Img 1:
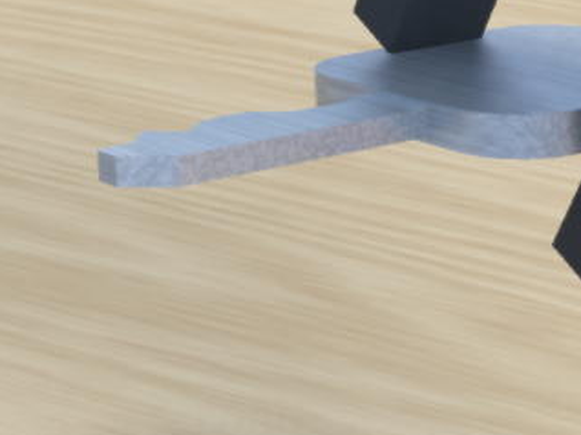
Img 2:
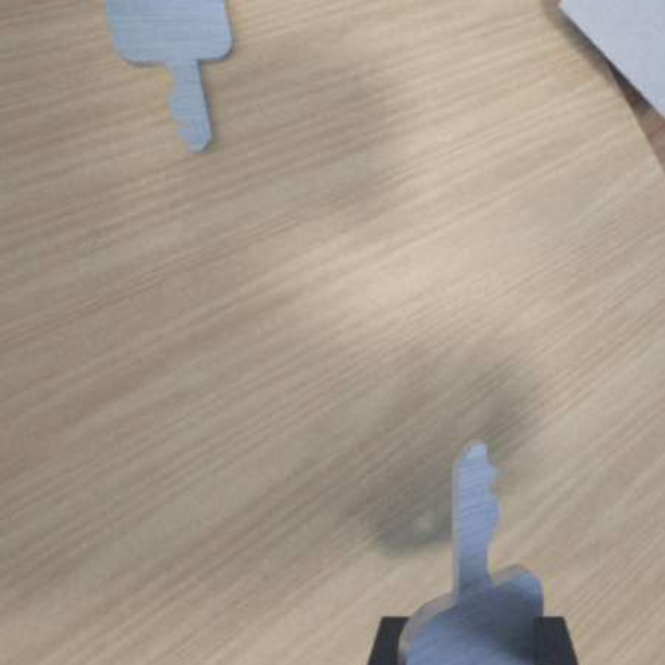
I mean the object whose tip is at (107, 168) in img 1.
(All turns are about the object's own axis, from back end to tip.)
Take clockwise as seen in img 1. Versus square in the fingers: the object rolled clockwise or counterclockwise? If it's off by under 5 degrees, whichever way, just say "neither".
Counterclockwise
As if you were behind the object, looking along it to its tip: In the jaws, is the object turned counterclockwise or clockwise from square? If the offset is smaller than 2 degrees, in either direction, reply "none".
Clockwise
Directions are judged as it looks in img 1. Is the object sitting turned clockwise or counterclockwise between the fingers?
Counterclockwise
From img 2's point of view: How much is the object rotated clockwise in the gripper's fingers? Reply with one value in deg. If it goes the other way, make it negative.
-32
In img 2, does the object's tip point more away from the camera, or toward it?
Toward
